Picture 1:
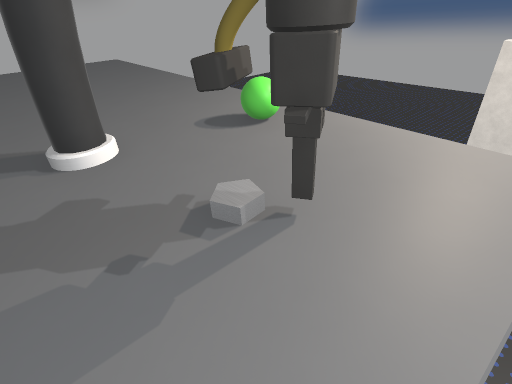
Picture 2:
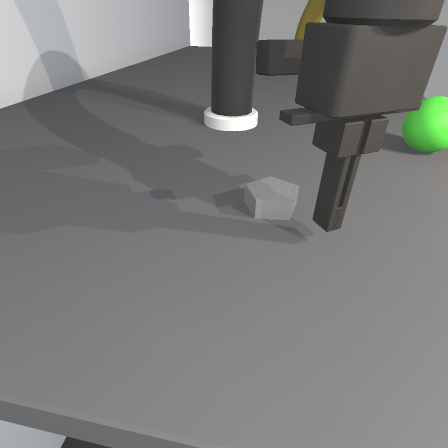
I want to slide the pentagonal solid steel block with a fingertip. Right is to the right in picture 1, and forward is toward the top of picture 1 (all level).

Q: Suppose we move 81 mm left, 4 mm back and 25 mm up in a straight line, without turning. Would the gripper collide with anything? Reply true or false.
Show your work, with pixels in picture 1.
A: Path of the gripper's tip: [302, 195] to [215, 178]
Height above the table: 15 mm to 41 mm
Nothing is in the way.
Answer: false
